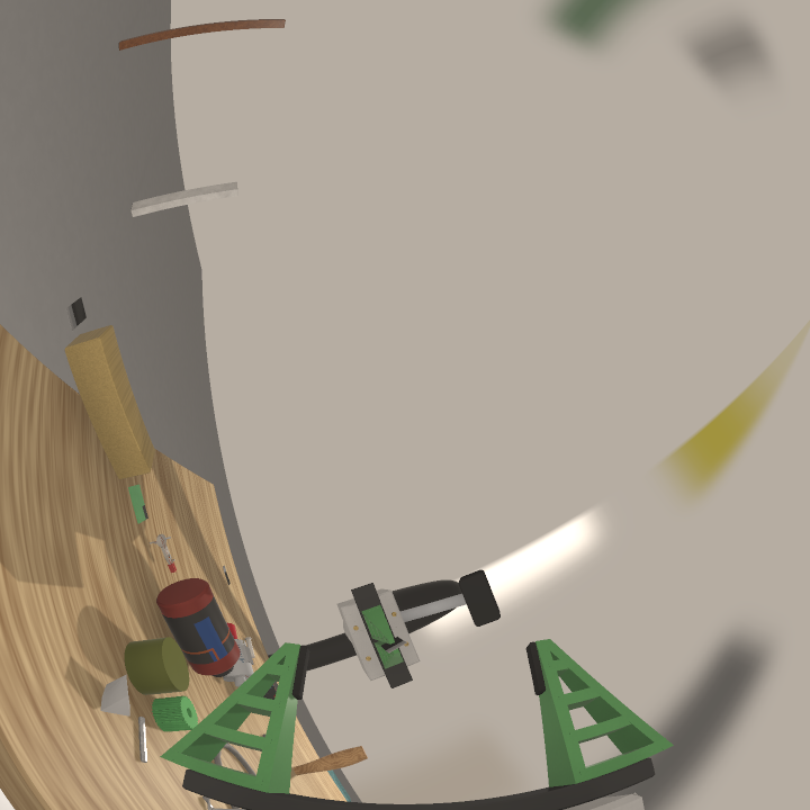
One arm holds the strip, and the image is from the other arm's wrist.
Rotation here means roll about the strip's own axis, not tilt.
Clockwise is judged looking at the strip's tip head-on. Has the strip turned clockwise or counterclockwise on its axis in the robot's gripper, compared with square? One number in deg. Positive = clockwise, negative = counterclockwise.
-9

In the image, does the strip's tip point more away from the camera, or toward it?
toward

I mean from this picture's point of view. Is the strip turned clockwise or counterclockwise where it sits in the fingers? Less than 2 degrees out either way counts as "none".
counterclockwise
